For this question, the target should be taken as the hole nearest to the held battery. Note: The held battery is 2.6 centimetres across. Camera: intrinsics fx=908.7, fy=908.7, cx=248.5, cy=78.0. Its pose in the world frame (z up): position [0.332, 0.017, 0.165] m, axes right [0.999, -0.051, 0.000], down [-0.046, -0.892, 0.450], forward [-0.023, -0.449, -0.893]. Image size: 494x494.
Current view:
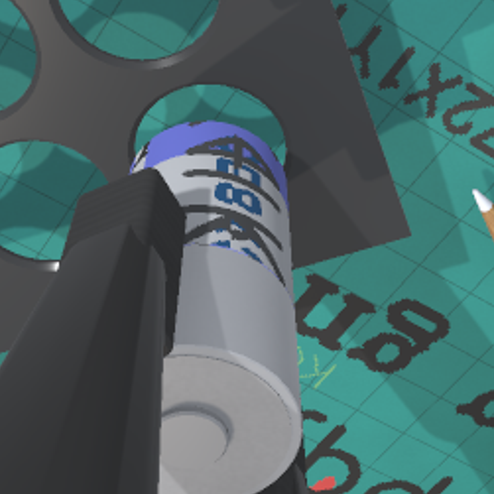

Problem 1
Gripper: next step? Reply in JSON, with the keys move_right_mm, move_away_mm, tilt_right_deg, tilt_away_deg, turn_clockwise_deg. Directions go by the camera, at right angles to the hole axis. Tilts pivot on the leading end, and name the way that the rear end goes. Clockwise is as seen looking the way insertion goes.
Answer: {"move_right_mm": 0.0, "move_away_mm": 0.2, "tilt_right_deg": 0, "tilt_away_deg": 0, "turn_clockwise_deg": 0}
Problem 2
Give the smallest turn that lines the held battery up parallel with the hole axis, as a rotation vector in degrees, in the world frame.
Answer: [0, 0, 0]
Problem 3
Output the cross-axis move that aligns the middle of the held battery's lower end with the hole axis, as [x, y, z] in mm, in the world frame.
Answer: [0.0, -0.2, 0.0]
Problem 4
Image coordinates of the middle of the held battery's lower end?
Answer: (207, 188)
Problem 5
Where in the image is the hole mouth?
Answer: (210, 154)
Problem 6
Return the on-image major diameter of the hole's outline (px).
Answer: 152
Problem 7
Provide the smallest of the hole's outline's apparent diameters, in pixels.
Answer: 129
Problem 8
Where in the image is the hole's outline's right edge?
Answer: (285, 159)
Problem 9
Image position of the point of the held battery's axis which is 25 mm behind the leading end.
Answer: (199, 289)
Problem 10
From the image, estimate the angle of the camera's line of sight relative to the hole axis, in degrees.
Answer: 32
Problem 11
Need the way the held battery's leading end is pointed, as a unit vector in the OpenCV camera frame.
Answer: [0.00, -0.45, 0.89]
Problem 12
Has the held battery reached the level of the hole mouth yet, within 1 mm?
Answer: No
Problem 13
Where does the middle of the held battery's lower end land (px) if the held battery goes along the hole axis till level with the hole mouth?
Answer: (210, 153)
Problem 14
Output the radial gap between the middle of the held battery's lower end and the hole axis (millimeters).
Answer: 0.2
